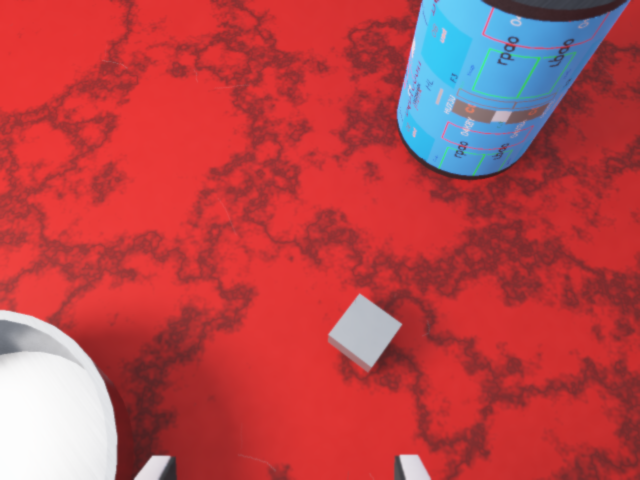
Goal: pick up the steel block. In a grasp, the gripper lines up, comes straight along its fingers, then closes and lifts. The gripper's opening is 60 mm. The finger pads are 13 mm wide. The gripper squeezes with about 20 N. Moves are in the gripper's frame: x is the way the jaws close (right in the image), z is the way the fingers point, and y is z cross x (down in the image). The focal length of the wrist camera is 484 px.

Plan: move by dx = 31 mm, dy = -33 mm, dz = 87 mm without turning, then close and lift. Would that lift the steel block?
No

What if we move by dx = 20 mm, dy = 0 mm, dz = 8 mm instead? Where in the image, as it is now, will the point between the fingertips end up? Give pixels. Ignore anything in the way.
(356, 459)

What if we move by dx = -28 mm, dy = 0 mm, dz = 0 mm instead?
(185, 477)

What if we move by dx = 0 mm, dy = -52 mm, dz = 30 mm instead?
(289, 272)

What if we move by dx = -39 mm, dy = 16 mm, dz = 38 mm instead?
(184, 452)
